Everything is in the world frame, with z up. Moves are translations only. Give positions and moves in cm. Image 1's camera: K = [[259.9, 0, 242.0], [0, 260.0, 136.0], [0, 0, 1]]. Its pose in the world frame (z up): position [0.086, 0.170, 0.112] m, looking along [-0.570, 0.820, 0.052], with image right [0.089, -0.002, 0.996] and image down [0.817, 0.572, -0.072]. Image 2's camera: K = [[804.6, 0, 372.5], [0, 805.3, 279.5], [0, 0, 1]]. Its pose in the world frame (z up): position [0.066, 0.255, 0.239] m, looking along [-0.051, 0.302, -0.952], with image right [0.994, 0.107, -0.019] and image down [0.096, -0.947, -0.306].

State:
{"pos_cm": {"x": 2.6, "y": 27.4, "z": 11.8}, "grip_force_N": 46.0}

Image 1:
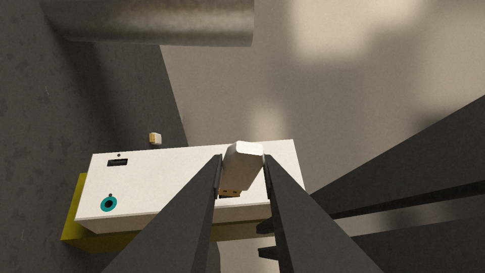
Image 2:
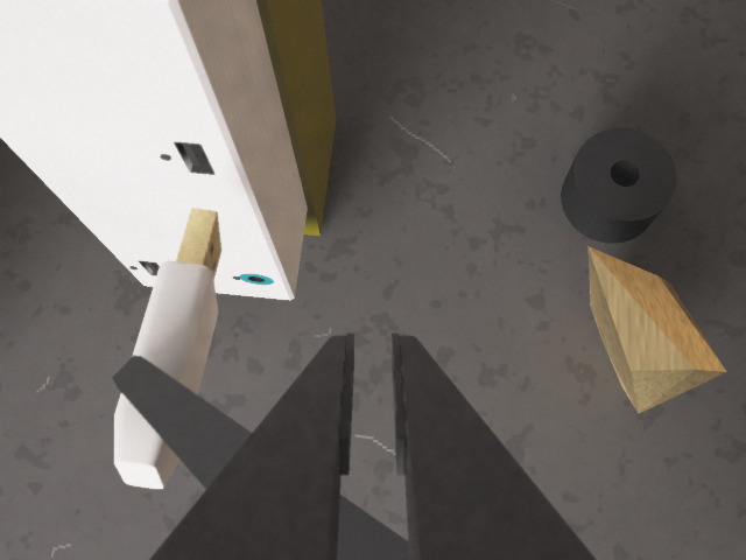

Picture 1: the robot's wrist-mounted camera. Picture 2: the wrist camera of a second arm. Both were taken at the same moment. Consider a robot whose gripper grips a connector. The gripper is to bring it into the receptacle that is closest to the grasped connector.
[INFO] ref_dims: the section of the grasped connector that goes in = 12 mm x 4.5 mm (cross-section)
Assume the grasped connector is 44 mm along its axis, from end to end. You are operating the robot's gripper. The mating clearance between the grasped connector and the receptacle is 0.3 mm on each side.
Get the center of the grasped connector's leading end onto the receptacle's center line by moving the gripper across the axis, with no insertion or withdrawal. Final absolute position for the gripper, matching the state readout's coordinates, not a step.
{"x": 2.2, "y": 27.4, "z": 11.8}
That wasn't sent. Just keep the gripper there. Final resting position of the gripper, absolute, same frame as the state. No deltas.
{"x": 2.6, "y": 27.4, "z": 11.8}
